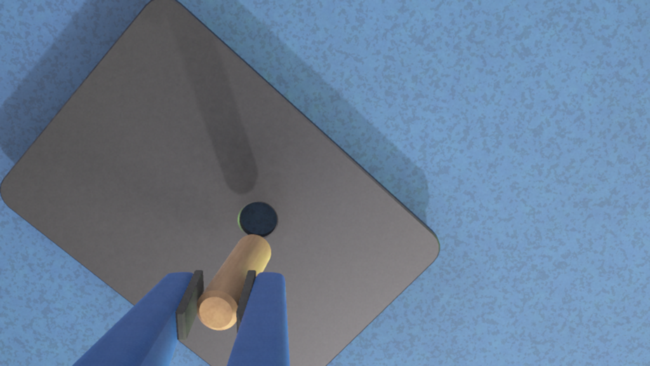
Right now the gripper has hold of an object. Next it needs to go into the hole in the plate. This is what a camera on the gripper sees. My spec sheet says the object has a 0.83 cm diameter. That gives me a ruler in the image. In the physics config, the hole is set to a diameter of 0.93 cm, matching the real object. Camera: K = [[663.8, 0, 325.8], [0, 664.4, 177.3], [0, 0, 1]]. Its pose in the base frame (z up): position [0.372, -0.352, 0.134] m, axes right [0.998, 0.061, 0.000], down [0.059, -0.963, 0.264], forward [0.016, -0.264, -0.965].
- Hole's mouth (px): (258, 220)
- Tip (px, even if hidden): (254, 249)
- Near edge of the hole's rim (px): (263, 203)
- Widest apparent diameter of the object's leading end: 27 px
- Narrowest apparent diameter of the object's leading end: 25 px
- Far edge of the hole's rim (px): (253, 237)
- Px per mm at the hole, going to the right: 4.1
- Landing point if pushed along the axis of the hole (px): (258, 236)
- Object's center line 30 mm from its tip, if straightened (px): (238, 307)
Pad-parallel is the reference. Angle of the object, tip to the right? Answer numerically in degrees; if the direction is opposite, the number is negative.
7
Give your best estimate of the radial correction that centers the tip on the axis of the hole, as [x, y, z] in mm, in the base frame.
[-0.2, 4.2, 0.0]
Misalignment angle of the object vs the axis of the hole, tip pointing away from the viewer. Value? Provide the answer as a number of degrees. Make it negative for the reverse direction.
-2
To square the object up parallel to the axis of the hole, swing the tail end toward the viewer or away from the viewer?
Toward
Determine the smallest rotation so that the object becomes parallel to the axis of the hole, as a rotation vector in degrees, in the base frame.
[-1, 7, 0]
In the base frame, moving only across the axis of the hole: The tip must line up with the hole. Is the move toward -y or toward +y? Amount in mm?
+y, 4.2 mm
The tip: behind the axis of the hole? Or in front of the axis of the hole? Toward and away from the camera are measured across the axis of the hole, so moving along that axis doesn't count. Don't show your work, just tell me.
Behind
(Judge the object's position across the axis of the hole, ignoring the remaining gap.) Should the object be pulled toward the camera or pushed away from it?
pulled
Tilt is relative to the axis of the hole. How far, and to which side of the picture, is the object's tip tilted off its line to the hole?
7° to the right
